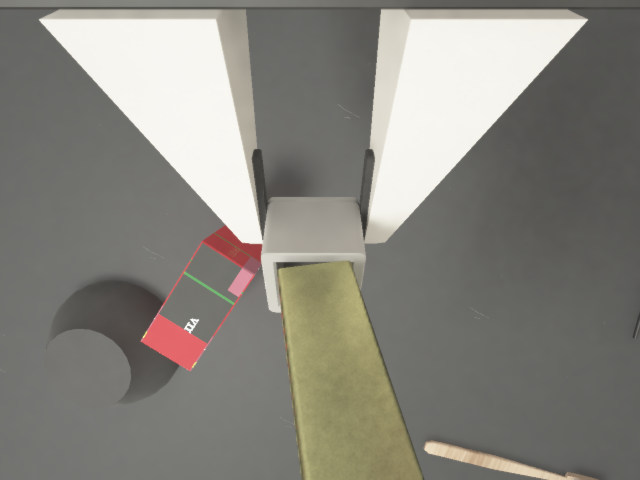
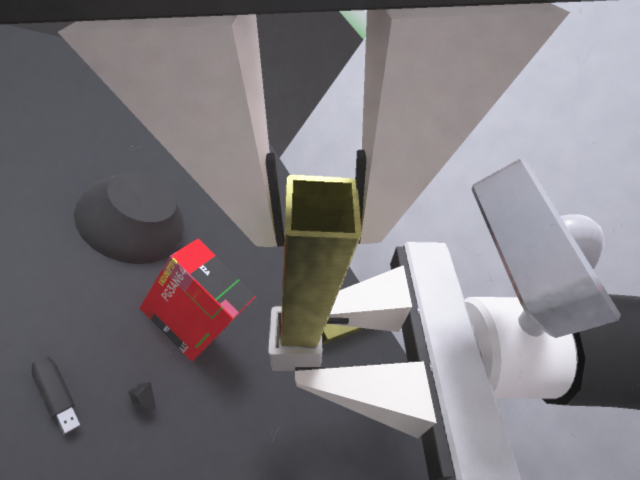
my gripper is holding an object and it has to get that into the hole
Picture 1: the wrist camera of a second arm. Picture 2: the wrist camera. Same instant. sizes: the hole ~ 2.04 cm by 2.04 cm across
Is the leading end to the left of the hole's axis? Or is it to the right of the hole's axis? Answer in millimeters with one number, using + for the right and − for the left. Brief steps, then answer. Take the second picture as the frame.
Leading end at (299, 327), hole at (295, 329)
Gap along the axis ≈ 2.4 mm
Pushed straight in, it lands at (299, 329)
Its miss has a component of 3.7 px to the right
Scale that way ≈ 1.85 px/mm
Offset = 3.7 / 1.85 = 2.0 mm
Answer: 2.0
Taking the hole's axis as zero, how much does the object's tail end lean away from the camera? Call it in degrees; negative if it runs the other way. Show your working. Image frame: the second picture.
If it were straight, the object would be seen about 26° from end-on
It's seen about 17° from end-on
Its tail end leans 26 - 17 = 9° nearer to the camera, so its leading end points further from the camera
Answer: -9
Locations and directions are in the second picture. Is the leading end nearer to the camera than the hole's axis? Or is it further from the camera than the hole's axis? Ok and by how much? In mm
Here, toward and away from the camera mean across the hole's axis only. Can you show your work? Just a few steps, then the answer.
The second picture: leading end at (299, 327), hole at (295, 329)
The first picture: leading end at (314, 289), hole at (313, 286)
Let g be the gap along the axis, d the offset away from the second picture's camera, and s the offset to the right in the second picture
s ≈ 2.0 mm
In the second picture it looks 0.7 mm out along the axis: 0.44 g + 0.9 d - 0.01 s = 0.7
In the first picture it looks 0.7 mm out along the axis: 0.8 g + 0.03 d - 0.6 s = 0.7
Solving: g = 2.4 mm, d = -0.4 mm
Answer: 0.4 mm nearer
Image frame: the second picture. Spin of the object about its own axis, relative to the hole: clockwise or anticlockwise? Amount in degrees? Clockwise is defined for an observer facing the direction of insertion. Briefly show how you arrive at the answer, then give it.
Across its leading end, its midline runs from (280, 327) to (318, 328)
Matched to the hole, that would run from (280, 327) to (318, 328)
So it's rolled about 0°
Answer: 0°
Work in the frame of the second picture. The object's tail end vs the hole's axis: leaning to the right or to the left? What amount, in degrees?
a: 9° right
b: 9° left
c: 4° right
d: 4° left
c
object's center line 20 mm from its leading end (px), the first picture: (328, 352)
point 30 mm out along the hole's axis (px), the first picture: (313, 391)
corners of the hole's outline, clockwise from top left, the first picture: (275, 263), (351, 263), (346, 306), (280, 306)
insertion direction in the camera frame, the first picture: [0.00, -0.72, 0.70]
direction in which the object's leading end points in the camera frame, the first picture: [-0.16, -0.66, 0.74]
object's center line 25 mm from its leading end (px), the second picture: (302, 312)
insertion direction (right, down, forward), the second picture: [-0.02, 0.64, 0.77]
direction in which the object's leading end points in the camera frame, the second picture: [-0.09, 0.51, 0.86]
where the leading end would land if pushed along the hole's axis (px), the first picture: (314, 282)
